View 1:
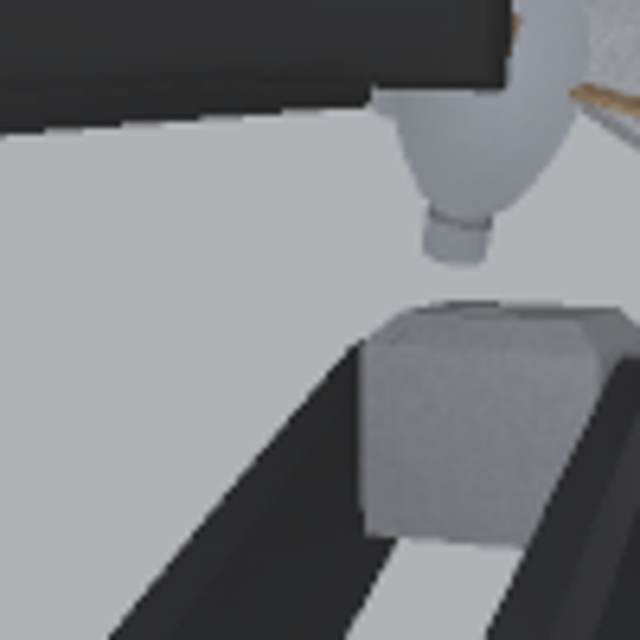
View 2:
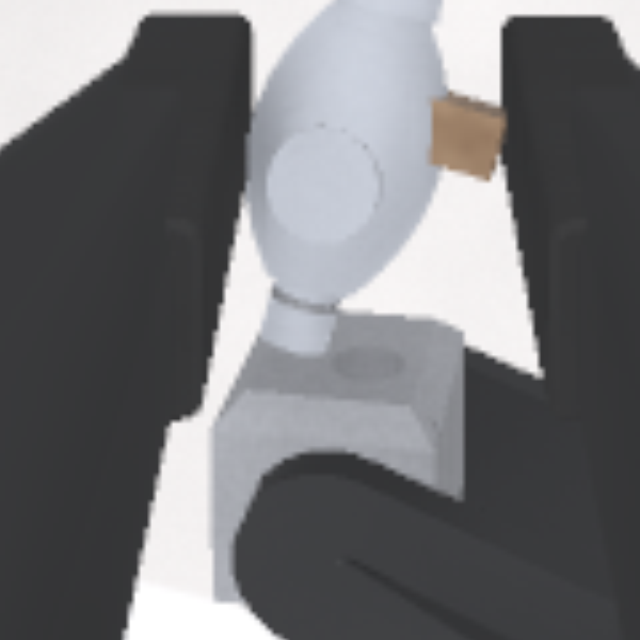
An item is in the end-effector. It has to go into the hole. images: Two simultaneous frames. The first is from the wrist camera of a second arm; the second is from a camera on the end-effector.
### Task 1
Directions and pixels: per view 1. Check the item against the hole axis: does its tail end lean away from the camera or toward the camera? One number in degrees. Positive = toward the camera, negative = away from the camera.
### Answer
17

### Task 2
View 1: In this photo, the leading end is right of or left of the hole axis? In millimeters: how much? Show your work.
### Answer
Leading end at (452, 254), hole at (488, 311)
Gap along the axis ≈ 4.0 mm
Pushed straight in, it lands at (452, 303)
Its miss has a component of 36.8 px left
Scale that way ≈ 12.43 px/mm
Offset = 36.8 / 12.43 = 3.0 mm
=> Left, 3.0 mm

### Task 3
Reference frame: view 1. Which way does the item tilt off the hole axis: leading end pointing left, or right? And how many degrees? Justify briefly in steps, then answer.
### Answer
Leading end at (452, 254)
10 mm back along its center line: (475, 137)
If it were straight, that would be at (456, 131)
The difference has a component of 19.5 px right
At about 12.26 px/mm, that's 19.5 / 12.26 = 1.6 mm
Its tail end leans asin(1.6 / 10) = 9° that way, so its leading end points left
=> Left, 9°

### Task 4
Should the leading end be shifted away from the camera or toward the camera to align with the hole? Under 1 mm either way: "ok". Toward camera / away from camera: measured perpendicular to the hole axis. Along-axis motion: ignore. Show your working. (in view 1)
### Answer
View 1: leading end at (452, 254), hole at (488, 311)
View 2: leading end at (293, 341), hole at (367, 363)
Let g be the gap along the axis, d the offset away from view 1's camera, and s the offset to the right in view 1
s ≈ -3.0 mm
In view 1 it looks 4.5 mm out along the axis: 1.0 g + 0.09 d = 4.5
In view 2 it looks -5.9 mm across the axis (right is positive): -0.99 d - 0.15 s = -5.9
Solving: g = 3.9 mm, d = 6.4 mm
=> Toward
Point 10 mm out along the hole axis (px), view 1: (491, 181)
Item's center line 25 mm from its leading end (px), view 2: (377, 31)
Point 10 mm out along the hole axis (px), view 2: (368, 247)
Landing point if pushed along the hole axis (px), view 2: (293, 389)

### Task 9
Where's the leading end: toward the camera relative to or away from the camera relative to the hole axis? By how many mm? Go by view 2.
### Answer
Toward, 3.8 mm

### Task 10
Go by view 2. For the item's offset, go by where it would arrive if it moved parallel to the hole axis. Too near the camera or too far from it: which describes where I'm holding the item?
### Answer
Too near the camera.

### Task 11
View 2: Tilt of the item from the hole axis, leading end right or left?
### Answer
Left
